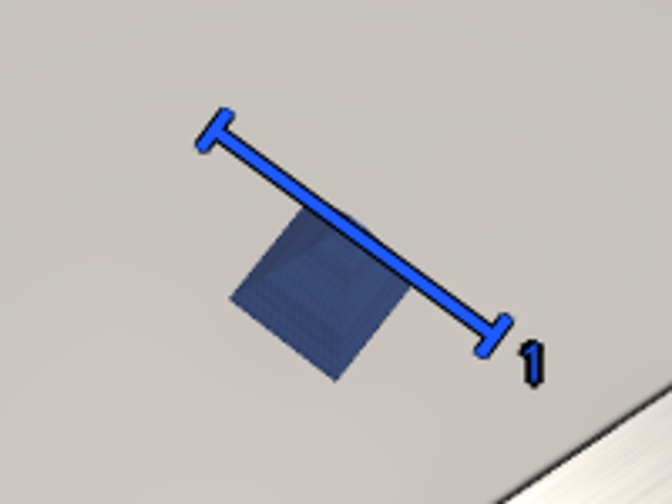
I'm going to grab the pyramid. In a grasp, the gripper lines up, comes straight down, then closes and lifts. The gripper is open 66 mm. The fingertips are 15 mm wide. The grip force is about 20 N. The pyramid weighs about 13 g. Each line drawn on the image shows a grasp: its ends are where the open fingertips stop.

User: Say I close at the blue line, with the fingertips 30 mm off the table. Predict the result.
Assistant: It's held firmly, and lifts cleanly.
